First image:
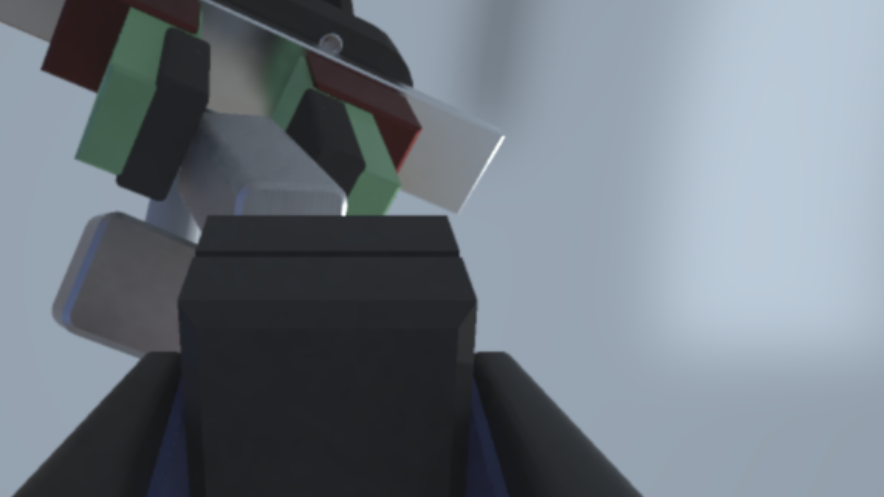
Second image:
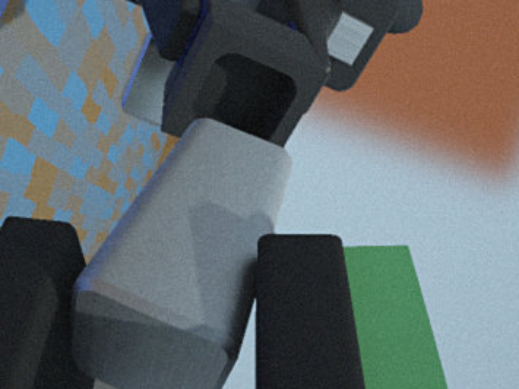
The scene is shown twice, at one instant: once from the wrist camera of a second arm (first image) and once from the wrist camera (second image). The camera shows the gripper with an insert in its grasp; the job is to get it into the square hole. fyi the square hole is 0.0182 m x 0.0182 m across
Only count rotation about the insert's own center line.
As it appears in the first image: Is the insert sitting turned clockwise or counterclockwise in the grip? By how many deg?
counterclockwise, 17 degrees
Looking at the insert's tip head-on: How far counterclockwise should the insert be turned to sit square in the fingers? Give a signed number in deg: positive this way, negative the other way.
-17
